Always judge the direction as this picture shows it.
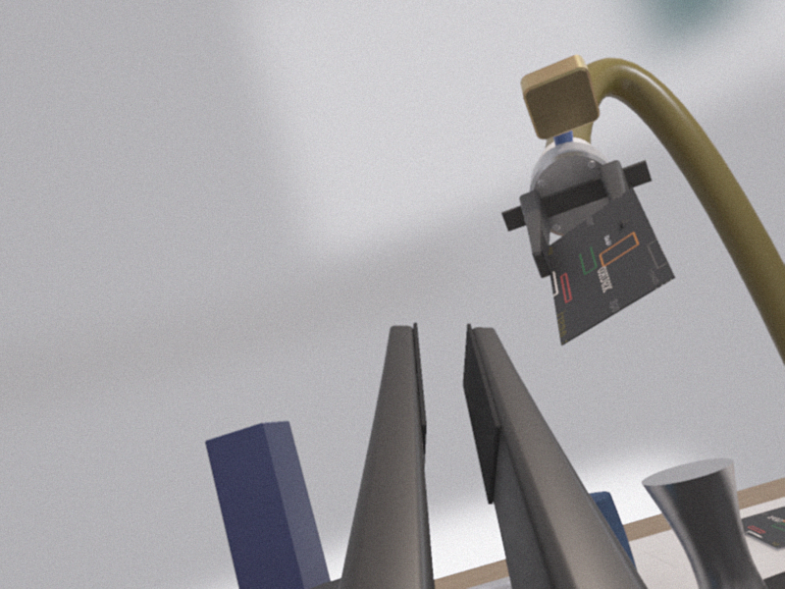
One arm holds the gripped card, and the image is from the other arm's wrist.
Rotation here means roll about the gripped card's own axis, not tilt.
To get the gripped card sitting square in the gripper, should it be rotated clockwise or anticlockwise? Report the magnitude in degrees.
clockwise, 19 deg

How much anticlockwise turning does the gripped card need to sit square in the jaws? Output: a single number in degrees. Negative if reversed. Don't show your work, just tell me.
-19
